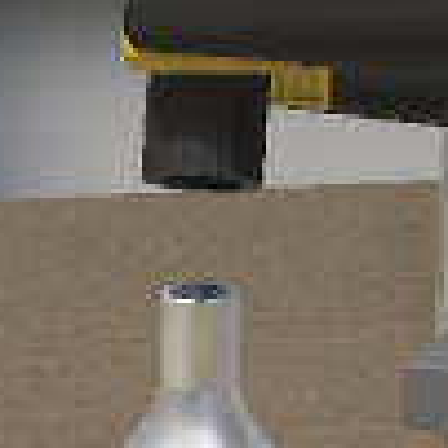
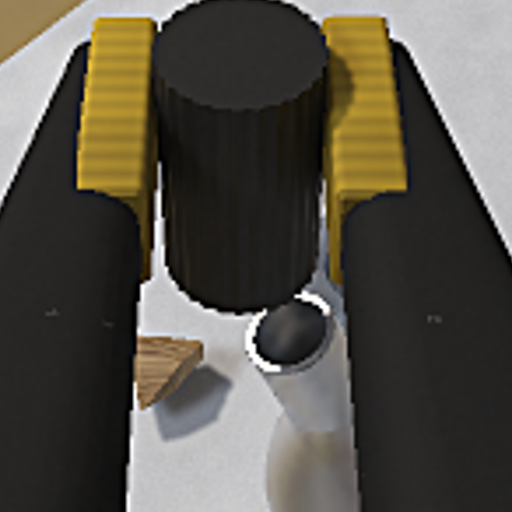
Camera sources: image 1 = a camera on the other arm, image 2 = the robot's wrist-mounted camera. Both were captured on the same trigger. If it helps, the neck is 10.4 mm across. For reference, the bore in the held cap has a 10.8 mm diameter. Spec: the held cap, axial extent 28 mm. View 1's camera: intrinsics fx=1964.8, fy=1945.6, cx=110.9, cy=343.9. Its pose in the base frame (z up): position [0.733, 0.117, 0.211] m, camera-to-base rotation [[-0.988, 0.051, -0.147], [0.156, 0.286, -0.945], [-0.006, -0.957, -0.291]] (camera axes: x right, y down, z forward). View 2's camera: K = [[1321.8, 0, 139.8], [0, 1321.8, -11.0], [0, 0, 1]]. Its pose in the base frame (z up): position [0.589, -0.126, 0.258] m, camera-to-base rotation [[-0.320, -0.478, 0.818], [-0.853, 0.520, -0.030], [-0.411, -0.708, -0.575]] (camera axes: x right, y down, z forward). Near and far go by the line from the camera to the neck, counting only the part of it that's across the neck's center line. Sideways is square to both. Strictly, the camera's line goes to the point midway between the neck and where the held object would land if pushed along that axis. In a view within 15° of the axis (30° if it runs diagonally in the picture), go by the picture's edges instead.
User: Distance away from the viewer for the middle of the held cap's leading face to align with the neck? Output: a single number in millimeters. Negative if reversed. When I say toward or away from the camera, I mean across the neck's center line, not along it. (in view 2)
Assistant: 0

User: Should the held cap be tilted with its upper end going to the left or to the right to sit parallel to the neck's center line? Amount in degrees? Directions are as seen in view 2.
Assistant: Left, 20°

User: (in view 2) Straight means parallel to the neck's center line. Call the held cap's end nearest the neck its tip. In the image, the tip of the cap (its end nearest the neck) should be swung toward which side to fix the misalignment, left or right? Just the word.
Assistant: right

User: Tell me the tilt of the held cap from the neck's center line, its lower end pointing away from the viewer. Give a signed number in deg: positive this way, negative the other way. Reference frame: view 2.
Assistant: 8
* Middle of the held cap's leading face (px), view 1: [201, 182]
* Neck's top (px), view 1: [199, 291]
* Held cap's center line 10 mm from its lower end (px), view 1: [207, 106]
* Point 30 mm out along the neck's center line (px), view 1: [201, 63]
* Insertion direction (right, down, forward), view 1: [0.01, 0.96, 0.29]
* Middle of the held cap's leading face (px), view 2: [241, 252]
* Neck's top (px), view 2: [289, 331]
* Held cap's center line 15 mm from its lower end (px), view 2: [240, 150]
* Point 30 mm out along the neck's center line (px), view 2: [180, 155]
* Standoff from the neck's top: 15 mm
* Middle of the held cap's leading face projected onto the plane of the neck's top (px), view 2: [290, 332]
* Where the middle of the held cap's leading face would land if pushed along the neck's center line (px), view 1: [200, 291]
